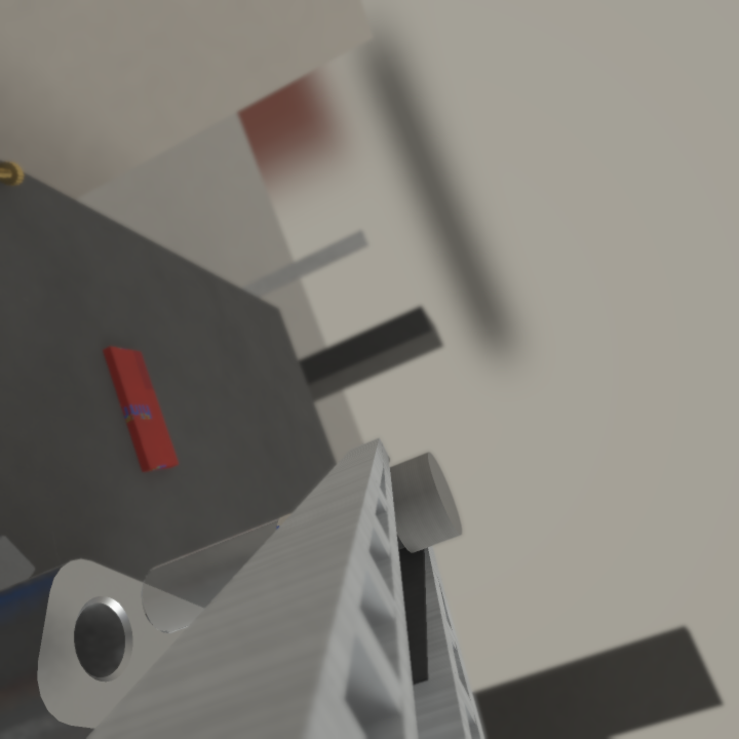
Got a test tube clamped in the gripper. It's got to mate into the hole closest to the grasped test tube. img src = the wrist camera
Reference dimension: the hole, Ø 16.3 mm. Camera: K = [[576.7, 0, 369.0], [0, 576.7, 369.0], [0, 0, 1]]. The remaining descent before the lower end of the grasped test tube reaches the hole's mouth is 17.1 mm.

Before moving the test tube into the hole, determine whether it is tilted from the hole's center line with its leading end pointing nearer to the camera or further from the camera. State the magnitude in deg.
Further, 1 deg

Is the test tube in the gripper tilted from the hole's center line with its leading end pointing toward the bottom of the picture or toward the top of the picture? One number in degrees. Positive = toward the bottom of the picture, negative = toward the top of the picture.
0

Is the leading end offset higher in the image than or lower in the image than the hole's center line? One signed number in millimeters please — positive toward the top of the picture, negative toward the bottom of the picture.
3.3

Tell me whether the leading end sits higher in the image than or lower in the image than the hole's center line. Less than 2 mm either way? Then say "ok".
Higher

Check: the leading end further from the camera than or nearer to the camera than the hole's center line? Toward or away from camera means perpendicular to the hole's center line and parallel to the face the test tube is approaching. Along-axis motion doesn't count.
Nearer

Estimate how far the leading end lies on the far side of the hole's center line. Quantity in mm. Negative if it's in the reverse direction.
-0.9

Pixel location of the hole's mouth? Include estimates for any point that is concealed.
(105, 637)

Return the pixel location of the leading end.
(161, 600)

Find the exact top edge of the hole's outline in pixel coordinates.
(97, 602)

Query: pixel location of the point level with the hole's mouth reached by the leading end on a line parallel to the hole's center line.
(99, 623)
